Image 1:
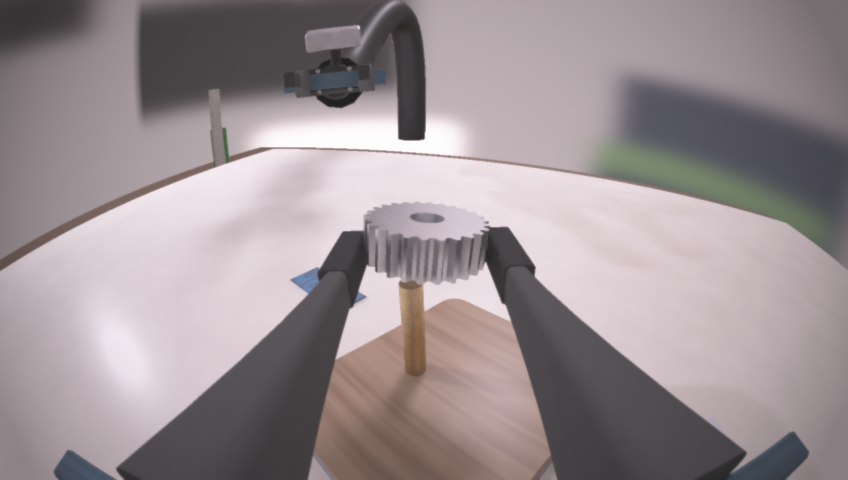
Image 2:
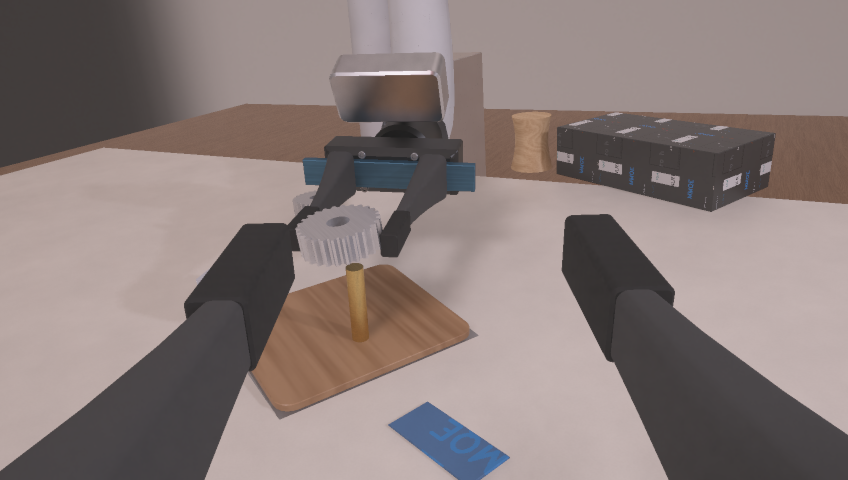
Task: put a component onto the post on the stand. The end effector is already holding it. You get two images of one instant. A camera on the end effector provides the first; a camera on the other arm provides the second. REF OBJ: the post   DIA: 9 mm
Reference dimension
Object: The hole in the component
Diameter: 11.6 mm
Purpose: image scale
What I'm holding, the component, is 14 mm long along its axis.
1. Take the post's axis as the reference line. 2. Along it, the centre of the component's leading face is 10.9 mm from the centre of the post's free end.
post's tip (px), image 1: [410, 283]
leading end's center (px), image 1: [424, 255]
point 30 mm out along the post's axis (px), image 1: [407, 201]
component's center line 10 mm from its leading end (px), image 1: [426, 228]
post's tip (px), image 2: [354, 267]
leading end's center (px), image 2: [343, 246]
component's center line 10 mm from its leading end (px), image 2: [339, 228]
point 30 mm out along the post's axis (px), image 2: [349, 212]
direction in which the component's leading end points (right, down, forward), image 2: [0.13, 0.89, 0.44]
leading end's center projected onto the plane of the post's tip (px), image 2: [345, 265]
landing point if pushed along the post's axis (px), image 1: [425, 283]

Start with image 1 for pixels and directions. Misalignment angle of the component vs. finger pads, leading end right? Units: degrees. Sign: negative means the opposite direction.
-5.4

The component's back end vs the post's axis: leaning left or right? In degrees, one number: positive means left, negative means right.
-5.5

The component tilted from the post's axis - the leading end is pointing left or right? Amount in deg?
left, 5.5 degrees

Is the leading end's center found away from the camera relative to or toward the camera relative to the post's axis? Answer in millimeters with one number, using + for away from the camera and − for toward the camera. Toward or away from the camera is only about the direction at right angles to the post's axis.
-0.8

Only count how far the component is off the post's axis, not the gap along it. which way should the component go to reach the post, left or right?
left

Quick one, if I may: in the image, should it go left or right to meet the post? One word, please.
left
